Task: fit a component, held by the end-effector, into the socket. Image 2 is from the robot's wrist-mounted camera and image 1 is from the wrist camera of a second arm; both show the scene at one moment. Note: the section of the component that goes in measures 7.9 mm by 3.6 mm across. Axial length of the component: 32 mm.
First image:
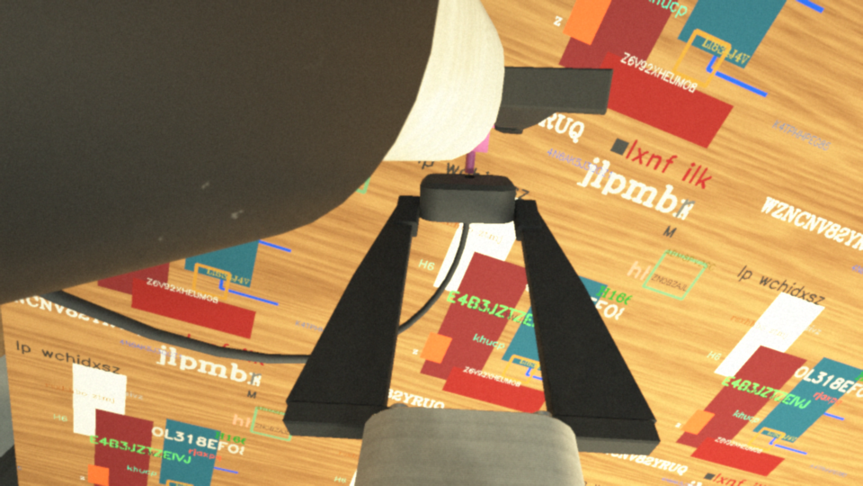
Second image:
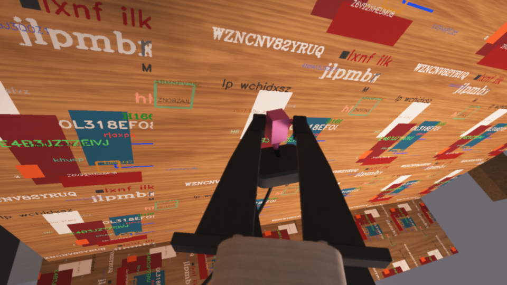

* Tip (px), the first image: (468, 173)
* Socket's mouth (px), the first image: (469, 176)
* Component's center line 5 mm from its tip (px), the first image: (470, 162)
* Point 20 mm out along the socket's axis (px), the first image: (471, 131)
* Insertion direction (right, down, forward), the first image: [-0.02, 0.95, 0.32]
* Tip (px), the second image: (275, 146)
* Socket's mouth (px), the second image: (277, 153)
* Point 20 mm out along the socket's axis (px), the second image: (278, 136)
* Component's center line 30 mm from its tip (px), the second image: (277, 116)
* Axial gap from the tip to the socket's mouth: 0.1 cm
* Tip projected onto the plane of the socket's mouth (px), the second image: (275, 147)
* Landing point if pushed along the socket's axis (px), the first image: (468, 174)
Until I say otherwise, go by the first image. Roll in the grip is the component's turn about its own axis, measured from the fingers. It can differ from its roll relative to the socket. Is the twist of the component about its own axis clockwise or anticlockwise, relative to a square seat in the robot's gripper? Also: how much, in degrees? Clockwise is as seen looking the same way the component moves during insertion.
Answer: Unclear from this view: somewhere between 19° anticlockwise and 48° anticlockwise. A closer look or another angle would help.
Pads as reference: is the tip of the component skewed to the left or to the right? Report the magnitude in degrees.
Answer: 0°
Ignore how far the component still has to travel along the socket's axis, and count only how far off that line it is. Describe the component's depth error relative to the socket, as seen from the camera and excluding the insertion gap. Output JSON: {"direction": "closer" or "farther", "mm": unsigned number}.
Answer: {"direction": "farther", "mm": 6}
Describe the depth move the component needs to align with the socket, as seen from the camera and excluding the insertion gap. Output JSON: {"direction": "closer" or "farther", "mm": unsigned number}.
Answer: {"direction": "closer", "mm": 6}
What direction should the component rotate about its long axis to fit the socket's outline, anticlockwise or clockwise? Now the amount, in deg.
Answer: Hard to tell from this view: probably between 29° clockwise and 1° clockwise. A closer look or another angle would help.
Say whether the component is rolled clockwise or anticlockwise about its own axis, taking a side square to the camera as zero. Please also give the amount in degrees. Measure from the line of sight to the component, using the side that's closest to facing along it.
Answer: Unclear from this view: probably between 14° clockwise and 14° anticlockwise. A closer look or another angle would help.
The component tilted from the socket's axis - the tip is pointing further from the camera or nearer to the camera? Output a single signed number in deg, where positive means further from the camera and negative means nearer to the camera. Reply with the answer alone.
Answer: -7
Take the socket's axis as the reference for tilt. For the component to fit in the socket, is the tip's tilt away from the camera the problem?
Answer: No
